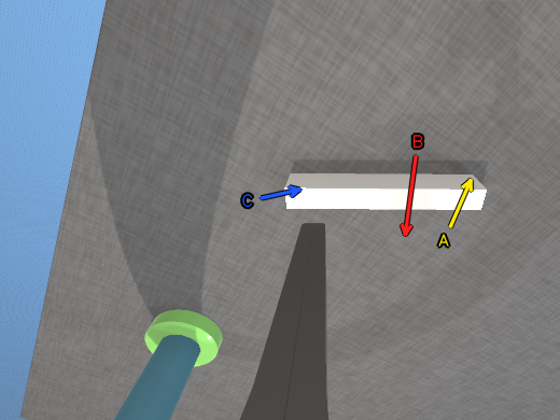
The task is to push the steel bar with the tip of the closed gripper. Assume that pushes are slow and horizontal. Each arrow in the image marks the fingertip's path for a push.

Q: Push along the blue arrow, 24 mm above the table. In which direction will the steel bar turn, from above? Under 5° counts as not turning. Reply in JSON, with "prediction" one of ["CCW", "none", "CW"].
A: {"prediction": "none"}
